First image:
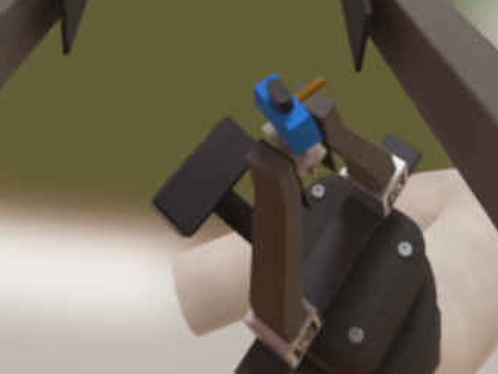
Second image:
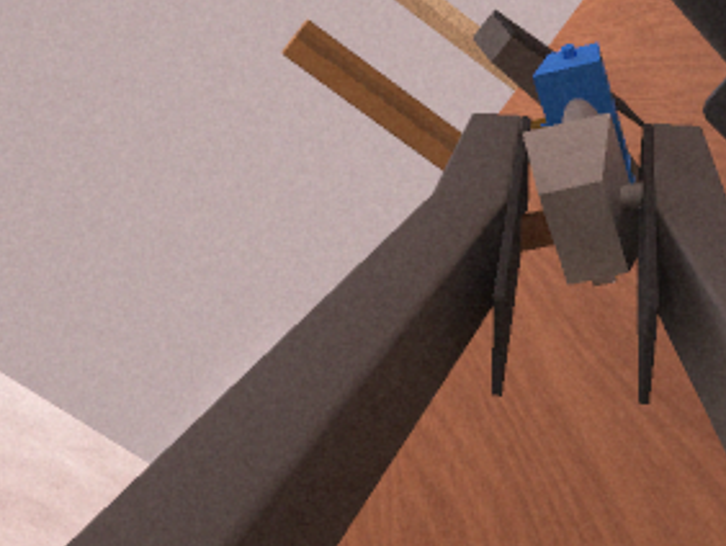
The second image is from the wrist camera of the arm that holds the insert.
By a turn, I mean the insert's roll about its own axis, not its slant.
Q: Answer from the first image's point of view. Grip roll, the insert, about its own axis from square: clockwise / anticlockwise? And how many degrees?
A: Clockwise, 18°
